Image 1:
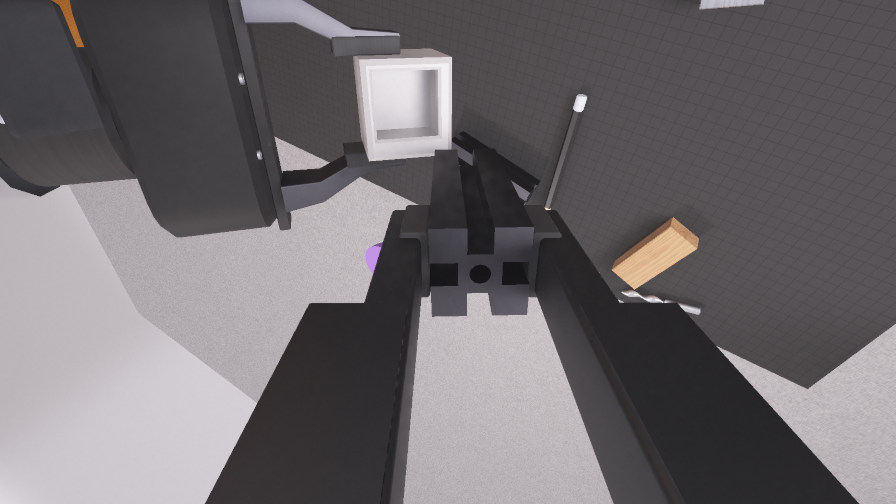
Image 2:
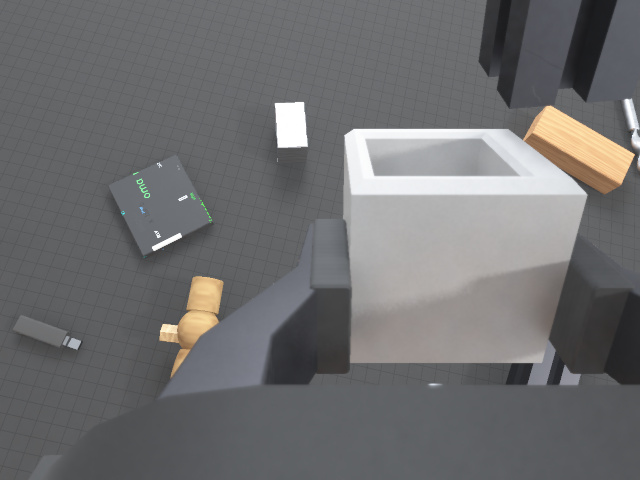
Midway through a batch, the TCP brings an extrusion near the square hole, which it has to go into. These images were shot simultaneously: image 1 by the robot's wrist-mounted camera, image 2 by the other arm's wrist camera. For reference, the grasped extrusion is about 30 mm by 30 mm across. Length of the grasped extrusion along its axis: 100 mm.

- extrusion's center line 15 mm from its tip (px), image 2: (561, 21)
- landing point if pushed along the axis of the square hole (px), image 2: (538, 123)
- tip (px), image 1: (464, 178)
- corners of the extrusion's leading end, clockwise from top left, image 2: (478, 61), (580, 53), (631, 99), (509, 108)
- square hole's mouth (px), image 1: (407, 106)
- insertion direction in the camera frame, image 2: [0.00, 0.89, 0.46]
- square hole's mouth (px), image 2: (435, 151)
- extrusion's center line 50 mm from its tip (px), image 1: (470, 213)
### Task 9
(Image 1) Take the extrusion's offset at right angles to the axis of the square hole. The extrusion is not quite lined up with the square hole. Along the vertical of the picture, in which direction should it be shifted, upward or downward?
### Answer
Upward
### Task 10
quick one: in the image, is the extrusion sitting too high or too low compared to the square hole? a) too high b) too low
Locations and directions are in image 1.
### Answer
b
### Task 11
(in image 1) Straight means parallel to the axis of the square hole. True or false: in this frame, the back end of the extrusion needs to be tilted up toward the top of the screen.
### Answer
False
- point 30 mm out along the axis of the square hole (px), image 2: (450, 11)
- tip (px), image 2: (548, 78)
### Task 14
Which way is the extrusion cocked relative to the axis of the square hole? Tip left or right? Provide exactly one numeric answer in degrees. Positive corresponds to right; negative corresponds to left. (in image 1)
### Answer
15
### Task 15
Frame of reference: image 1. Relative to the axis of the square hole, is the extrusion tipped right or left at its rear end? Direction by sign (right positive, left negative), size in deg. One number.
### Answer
-15
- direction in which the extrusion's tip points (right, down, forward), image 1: [-0.01, -0.44, 0.90]
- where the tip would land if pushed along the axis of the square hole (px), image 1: (458, 170)
